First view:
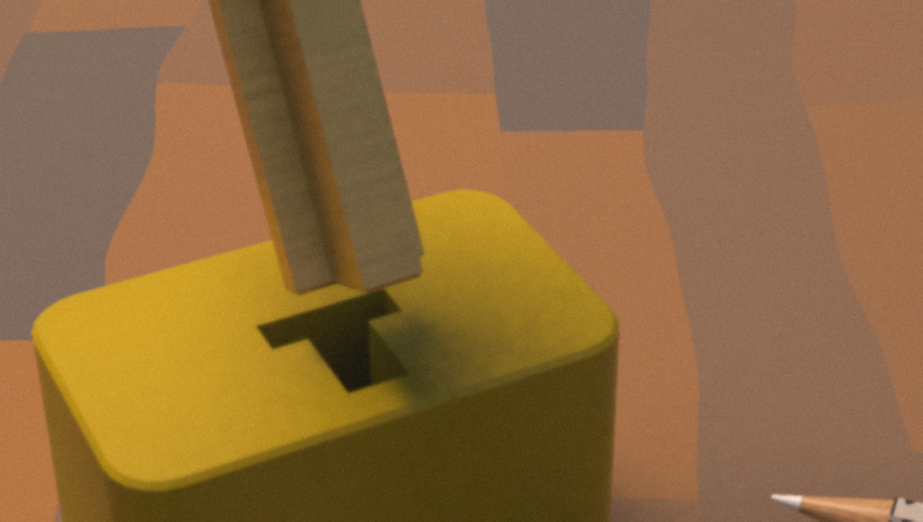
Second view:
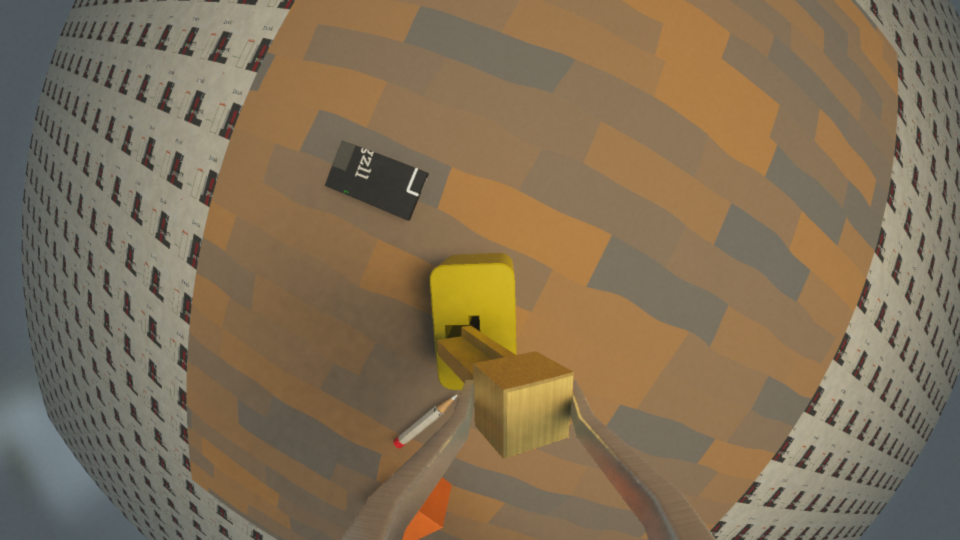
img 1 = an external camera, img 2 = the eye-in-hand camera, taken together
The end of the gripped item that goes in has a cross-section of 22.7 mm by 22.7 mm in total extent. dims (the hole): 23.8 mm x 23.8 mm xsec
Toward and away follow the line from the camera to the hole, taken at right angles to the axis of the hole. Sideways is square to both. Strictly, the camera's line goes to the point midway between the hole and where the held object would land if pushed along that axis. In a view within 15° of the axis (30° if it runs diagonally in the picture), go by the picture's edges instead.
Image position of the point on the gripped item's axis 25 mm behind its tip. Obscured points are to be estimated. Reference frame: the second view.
[468, 357]
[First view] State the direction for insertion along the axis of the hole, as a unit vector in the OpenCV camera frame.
[0.01, 0.82, 0.57]
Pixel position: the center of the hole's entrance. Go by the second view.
[462, 332]
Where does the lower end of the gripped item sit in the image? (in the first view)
[372, 279]
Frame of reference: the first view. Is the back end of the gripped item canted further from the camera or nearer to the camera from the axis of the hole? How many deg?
25° further
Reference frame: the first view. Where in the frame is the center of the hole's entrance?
[349, 344]
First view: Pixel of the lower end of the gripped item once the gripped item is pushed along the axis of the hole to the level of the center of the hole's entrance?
[374, 352]
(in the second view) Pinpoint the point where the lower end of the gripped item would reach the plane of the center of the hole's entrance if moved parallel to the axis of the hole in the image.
[457, 336]
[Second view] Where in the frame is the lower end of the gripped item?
[454, 344]
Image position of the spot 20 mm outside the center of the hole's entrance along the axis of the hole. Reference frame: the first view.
[344, 244]
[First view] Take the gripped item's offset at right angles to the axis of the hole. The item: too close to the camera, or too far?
Too close
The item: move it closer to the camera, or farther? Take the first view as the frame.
Farther
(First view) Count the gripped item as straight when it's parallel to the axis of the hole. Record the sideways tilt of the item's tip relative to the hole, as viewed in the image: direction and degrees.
Right, 12°
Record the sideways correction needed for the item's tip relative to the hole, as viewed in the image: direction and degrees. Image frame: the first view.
Left, 12°
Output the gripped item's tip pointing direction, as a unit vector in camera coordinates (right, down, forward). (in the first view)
[0.24, 0.96, 0.17]
